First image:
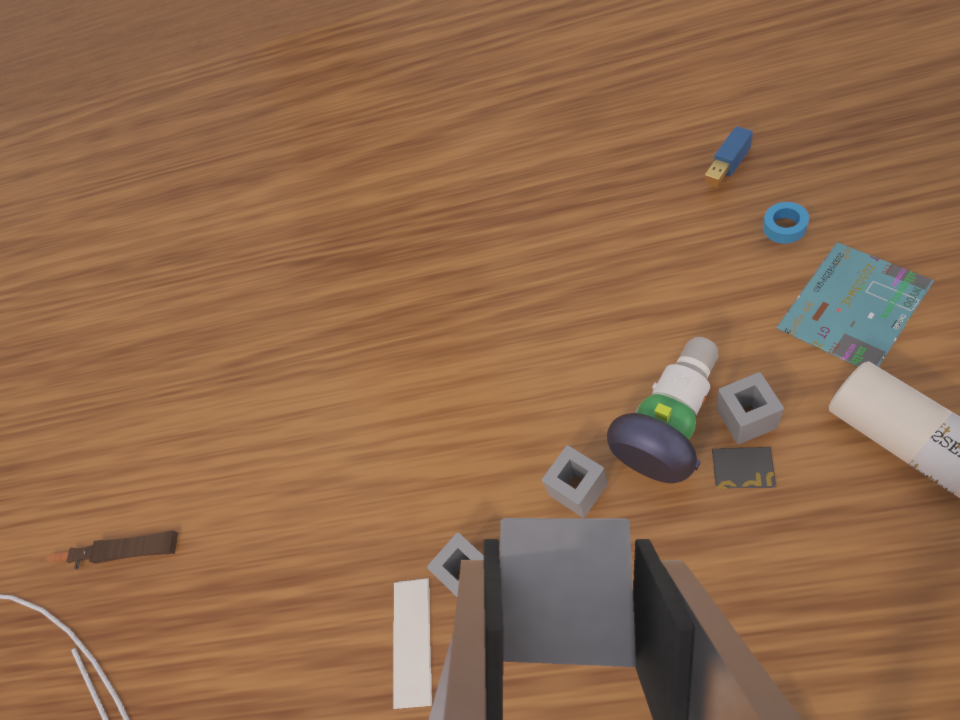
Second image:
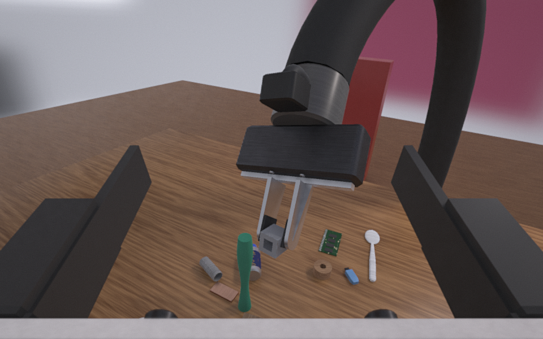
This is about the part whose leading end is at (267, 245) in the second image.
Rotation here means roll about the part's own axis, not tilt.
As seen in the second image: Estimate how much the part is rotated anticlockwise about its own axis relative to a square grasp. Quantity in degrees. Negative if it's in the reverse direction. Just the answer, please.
-12

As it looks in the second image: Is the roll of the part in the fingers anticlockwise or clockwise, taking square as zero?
Clockwise

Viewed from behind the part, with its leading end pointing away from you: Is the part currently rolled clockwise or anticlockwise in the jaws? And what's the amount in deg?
12 degrees anticlockwise
